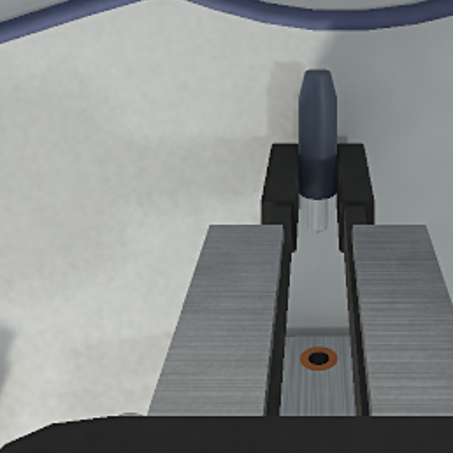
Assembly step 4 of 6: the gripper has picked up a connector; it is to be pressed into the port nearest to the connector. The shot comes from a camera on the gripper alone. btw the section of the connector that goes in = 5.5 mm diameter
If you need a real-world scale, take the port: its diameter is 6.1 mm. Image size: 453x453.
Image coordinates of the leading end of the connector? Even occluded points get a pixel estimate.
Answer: (317, 228)
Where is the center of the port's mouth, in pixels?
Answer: (318, 358)
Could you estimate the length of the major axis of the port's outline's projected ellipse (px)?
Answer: 21 px
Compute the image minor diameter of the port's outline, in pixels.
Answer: 13 px
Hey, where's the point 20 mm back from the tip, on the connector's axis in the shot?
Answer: (317, 160)
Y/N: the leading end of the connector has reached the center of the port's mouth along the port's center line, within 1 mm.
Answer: no
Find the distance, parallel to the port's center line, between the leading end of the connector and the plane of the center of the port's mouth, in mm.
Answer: 40.6 mm
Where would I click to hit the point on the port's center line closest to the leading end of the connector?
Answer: (316, 233)
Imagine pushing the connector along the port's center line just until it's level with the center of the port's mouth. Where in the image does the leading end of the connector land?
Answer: (320, 352)
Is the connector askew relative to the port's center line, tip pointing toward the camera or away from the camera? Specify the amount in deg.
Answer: 0.0°
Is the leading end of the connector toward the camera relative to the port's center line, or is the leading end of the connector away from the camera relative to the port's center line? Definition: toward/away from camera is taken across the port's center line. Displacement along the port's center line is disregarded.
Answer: away
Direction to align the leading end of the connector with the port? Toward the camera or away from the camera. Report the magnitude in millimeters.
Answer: toward, 2.8 mm
